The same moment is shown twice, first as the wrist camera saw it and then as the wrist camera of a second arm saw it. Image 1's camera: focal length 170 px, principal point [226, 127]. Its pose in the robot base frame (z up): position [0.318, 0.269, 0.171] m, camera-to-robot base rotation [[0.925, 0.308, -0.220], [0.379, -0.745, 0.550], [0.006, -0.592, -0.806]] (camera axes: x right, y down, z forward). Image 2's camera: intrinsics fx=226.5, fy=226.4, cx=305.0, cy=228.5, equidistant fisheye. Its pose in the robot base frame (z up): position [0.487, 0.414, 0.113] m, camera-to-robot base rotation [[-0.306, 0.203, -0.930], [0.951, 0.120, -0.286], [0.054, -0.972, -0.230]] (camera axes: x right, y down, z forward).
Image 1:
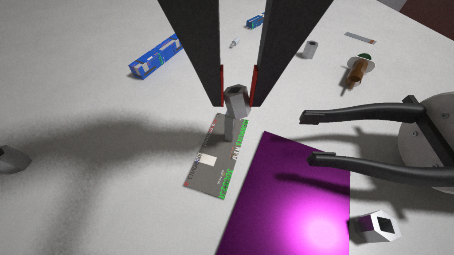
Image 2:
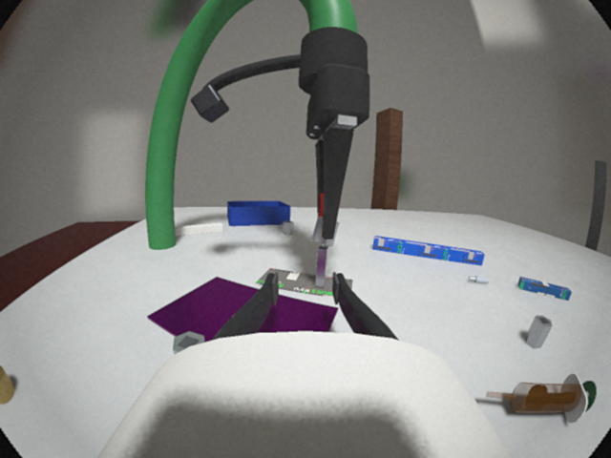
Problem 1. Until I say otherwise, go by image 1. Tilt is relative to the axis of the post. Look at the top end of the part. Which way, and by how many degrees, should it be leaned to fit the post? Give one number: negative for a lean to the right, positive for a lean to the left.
-16°

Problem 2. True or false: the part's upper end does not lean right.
true

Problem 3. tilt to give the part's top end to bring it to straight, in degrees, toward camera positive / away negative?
+13°

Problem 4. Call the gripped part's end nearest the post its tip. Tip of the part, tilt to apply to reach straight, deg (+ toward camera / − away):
-13°

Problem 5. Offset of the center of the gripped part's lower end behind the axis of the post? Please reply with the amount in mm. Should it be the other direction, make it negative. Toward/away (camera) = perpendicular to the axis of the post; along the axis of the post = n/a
-2.8

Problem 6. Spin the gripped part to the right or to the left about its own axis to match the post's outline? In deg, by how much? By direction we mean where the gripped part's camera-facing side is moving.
right, 5°

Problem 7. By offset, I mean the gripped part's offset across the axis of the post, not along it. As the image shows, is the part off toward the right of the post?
Yes

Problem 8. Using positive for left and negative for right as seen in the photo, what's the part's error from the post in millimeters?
-9.2 mm

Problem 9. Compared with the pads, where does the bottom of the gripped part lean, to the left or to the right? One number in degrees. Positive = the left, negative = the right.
-15
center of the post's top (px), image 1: [230, 113]
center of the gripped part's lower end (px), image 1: [240, 112]
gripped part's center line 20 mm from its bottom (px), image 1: [235, 93]
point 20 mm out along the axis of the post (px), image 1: [230, 97]
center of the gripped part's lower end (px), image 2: [321, 244]
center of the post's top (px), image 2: [323, 246]
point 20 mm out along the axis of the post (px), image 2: [325, 226]
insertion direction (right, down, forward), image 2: [-0.05, 0.97, 0.23]
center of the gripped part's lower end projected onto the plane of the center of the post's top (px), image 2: [321, 248]
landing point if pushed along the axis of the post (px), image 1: [239, 116]
